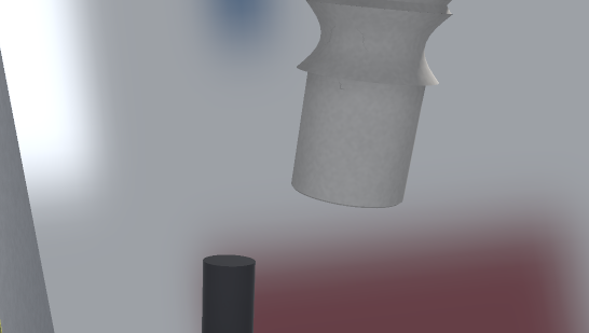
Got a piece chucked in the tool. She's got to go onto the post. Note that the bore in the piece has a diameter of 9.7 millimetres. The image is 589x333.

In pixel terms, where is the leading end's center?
(346, 192)
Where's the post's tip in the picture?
(229, 260)
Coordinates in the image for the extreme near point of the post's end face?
(227, 266)
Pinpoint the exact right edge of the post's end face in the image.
(255, 261)
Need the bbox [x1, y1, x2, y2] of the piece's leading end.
[291, 177, 402, 208]
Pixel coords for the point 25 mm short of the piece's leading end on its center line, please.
(372, 38)
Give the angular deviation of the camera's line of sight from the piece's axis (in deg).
76°
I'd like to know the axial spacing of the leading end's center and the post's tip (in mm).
13 mm
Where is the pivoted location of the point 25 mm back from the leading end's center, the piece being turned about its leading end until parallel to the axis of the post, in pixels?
(354, 37)
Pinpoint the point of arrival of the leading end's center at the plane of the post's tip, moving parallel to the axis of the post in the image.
(342, 269)
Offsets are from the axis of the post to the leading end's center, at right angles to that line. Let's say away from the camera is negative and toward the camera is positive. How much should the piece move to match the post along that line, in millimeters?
-3 mm
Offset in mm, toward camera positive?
3 mm
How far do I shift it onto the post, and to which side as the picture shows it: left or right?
19 mm to the left
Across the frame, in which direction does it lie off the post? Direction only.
right
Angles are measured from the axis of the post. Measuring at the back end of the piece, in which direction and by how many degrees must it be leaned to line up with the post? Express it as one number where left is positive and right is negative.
+6°
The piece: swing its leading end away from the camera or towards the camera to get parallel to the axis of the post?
Towards
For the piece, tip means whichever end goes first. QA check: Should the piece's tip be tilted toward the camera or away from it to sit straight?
The tip should be tilted 7° toward the camera.
